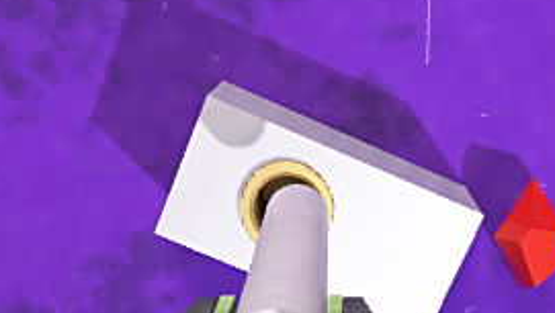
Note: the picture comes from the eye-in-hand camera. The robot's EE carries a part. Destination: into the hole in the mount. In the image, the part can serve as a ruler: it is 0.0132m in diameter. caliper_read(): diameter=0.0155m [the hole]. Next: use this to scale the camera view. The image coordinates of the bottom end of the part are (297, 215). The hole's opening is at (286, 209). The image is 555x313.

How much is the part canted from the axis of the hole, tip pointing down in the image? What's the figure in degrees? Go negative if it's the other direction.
0.0
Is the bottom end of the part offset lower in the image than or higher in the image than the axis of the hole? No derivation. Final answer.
Higher
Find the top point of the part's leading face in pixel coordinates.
(297, 184)
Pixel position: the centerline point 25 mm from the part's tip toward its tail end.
(293, 243)
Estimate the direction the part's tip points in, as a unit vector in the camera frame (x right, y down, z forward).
[0.00, -0.34, 0.94]
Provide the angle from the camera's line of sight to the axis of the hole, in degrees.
11.8
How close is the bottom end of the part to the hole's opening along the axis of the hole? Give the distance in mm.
Unclear from nearly end-on: roughly 14 to 40 mm. A side view would help.
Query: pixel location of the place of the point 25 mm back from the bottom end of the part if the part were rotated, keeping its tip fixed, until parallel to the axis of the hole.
(293, 243)
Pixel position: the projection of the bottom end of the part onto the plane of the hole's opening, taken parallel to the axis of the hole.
(300, 193)
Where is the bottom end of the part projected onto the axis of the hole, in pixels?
(282, 233)
